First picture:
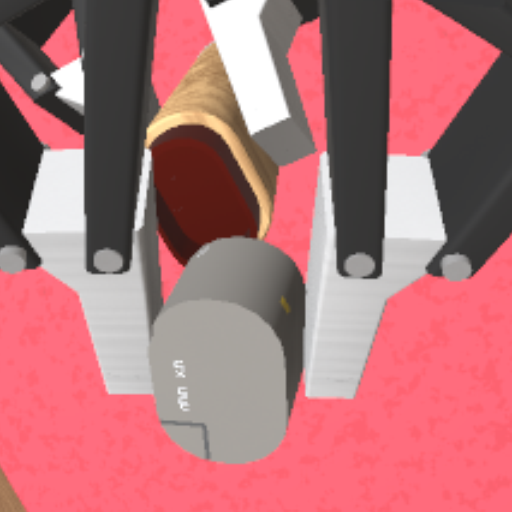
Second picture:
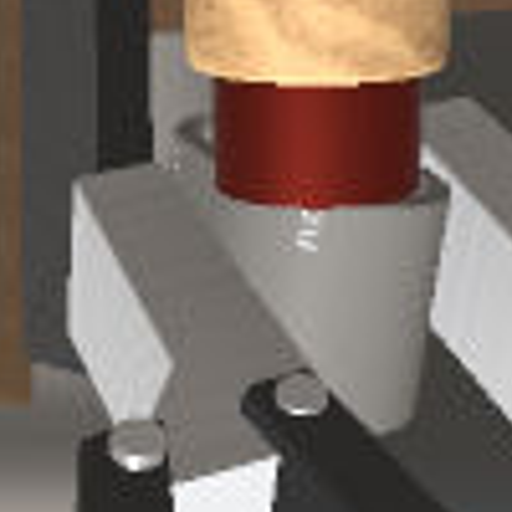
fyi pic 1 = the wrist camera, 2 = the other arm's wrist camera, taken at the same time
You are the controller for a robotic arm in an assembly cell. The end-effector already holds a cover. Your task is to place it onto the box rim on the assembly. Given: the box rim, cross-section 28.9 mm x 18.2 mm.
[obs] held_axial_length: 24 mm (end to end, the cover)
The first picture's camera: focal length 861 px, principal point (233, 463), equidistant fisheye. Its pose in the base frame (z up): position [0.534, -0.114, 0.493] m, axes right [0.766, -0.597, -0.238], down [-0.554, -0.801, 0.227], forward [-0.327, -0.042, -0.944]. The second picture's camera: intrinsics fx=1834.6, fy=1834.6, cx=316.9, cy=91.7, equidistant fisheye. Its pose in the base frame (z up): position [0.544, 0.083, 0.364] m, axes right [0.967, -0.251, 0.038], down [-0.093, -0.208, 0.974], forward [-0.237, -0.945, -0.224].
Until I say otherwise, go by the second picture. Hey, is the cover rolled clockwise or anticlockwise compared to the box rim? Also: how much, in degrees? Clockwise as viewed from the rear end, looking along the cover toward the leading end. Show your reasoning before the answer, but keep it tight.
Across its leading end, its midline runs from (203, 150) to (412, 158)
Matched to the box rim, that would run from (195, 138) to (424, 171)
So it's rolled about 24° clockwise
Answer: Clockwise, 24°

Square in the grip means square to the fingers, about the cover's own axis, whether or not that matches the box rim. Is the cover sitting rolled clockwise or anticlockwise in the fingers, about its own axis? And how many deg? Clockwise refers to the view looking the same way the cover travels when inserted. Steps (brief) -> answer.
Across its leading end, its midline runs from (203, 150) to (412, 158)
Square in the fingers, that would run from (207, 153) to (407, 155)
So it's rolled about 5° anticlockwise
Answer: Anticlockwise, 5°

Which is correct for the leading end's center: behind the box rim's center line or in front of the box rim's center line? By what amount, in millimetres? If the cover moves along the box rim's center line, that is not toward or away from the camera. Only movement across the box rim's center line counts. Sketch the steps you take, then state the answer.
The second picture: leading end at (310, 154), box rim at (317, 166)
The first picture: leading end at (246, 316), box rim at (196, 208)
Let g be the gap along the axis, d the offset away from the second picture's camera, and s the offset to the right in the second picture
s ≈ -0.7 mm
In the second picture it looks -1.2 mm out along the axis: 0.97 g - 0.24 d = -1.2
In the first picture it looks 16.5 mm across the axis (right is positive): 0.73 d + 0.68 s = 16.5
Solving: g = 4.5 mm, d = 23.3 mm
Answer: Behind, 23.3 mm
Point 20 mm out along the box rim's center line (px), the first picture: (181, 248)
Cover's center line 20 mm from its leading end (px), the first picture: (223, 372)
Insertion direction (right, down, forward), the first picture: [0.09, -0.60, 0.79]
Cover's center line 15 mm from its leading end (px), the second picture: (290, 290)
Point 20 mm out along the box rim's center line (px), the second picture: (317, 371)
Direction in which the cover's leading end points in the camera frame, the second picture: [0.15, -0.97, -0.20]
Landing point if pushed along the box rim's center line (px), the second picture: (310, 112)
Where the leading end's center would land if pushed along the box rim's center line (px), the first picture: (248, 306)

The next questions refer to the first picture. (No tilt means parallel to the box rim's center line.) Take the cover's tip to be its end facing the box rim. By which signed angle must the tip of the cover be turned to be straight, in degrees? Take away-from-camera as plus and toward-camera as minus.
+5°

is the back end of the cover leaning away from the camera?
yes
